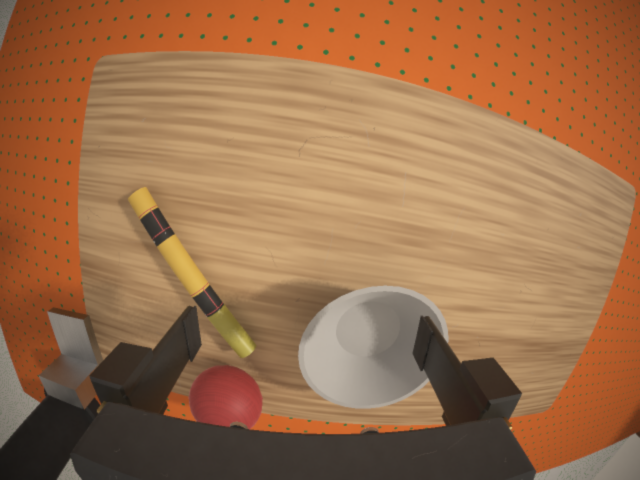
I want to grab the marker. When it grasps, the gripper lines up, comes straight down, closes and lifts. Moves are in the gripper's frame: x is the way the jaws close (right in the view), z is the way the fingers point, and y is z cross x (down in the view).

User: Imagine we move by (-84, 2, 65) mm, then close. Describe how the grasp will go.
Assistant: It's held firmly, and lifts cleanly.

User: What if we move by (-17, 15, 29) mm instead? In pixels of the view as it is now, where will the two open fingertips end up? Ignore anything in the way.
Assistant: (191, 320) and (370, 330)
